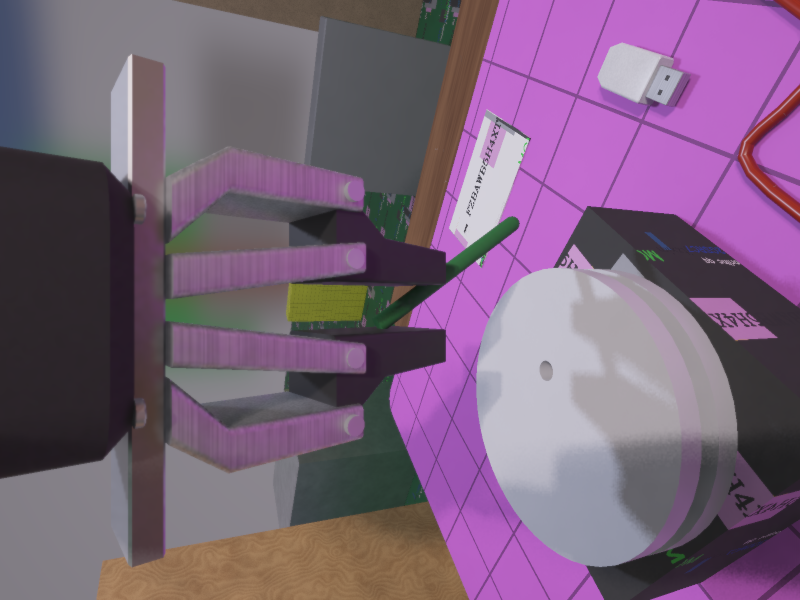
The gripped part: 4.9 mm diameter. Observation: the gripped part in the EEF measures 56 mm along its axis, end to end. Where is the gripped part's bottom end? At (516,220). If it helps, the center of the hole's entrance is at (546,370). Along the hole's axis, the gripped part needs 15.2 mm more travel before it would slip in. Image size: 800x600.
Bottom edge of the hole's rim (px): (546,381)
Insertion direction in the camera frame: [0.92, 0.00, 0.39]
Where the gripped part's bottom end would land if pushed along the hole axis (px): (555,223)
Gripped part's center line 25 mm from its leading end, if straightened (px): (445,214)
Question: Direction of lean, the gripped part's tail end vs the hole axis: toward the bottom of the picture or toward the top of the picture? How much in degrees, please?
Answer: Down, 35 degrees
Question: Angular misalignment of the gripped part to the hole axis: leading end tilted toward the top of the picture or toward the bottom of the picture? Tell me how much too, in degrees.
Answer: Up, 35 degrees
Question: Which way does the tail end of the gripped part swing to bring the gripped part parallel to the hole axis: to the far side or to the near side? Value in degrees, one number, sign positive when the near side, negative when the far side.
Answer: 0
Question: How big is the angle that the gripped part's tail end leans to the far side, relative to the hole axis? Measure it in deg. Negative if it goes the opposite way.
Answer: 0
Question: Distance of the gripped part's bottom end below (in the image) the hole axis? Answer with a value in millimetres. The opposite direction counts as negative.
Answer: -48.3
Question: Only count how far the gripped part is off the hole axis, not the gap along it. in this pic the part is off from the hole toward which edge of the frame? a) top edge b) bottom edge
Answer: a
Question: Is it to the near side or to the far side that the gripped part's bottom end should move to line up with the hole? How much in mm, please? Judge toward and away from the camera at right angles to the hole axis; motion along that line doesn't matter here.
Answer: Far side, 4.7 mm
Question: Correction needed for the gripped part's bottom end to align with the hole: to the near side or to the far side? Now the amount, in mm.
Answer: Far side, 4.7 mm
